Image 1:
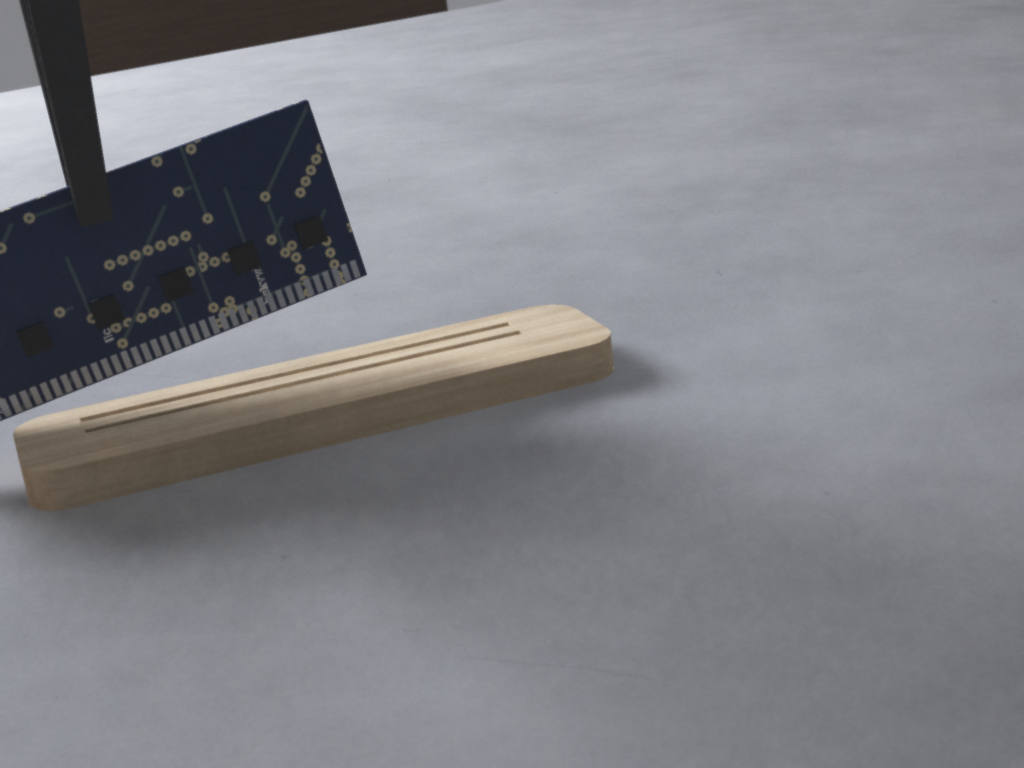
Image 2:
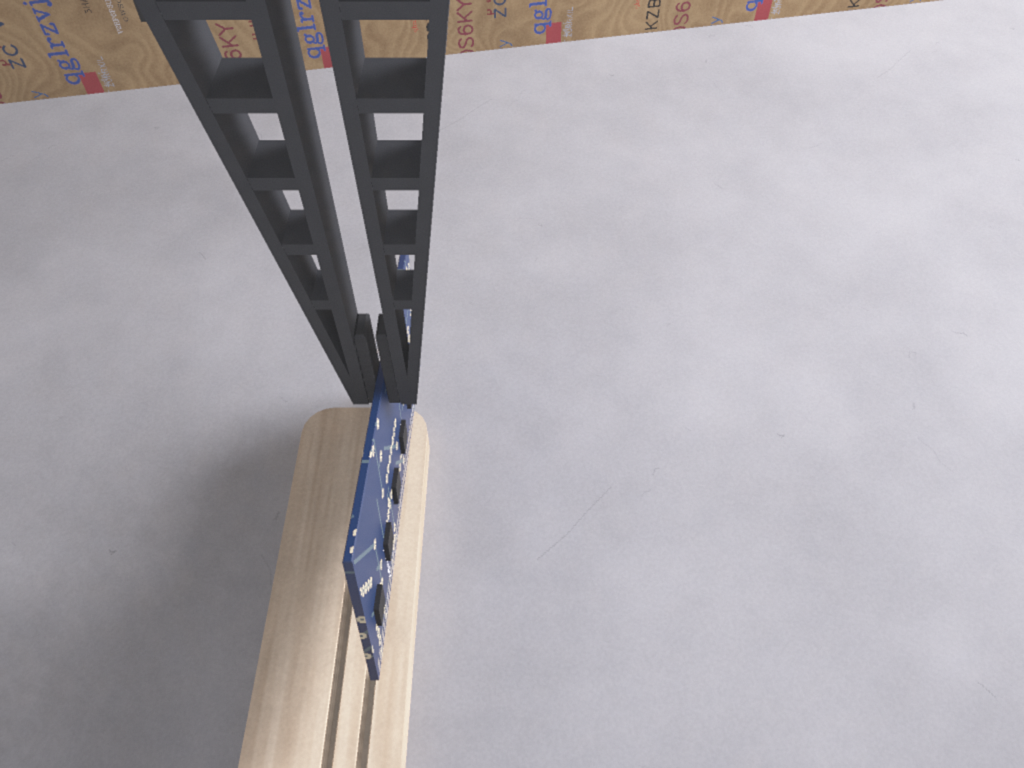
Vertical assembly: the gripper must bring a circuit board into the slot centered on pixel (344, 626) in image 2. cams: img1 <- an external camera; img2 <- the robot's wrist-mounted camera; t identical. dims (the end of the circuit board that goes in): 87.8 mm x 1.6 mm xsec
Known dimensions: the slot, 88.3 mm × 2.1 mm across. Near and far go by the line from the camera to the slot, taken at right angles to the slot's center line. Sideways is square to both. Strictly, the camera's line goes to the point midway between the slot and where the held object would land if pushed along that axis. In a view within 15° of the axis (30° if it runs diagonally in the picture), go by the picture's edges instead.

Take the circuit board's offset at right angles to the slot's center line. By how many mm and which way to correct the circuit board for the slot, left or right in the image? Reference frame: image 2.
19.5 mm left
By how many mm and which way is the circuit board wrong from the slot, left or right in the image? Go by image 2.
19.5 mm right
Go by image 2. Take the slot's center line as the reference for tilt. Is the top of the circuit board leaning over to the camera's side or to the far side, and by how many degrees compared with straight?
To the far side, 9 degrees.
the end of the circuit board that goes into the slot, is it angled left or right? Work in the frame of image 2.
left
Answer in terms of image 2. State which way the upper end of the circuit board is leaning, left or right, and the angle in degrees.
Right, 4 degrees
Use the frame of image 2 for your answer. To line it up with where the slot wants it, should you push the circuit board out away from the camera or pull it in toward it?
Pull in
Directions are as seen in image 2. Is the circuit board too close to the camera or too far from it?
Too far
